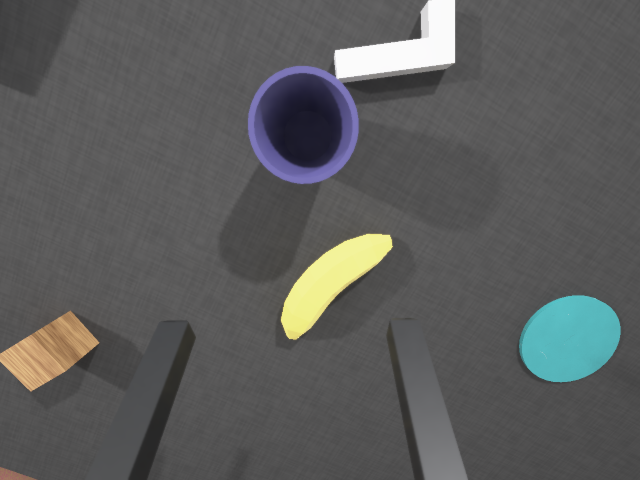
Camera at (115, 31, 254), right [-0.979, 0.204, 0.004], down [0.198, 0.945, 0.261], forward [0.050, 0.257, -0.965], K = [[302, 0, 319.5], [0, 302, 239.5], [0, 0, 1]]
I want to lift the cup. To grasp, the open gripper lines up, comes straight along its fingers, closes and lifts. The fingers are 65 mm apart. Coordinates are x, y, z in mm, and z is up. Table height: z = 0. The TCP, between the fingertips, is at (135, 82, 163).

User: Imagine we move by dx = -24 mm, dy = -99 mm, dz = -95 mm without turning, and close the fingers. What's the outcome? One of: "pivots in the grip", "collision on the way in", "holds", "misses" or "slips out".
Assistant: slips out

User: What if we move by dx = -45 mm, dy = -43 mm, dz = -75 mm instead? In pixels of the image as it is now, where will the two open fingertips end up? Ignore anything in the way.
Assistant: (305, 163) and (427, 162)

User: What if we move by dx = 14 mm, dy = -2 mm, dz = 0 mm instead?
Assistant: (153, 327) and (345, 325)
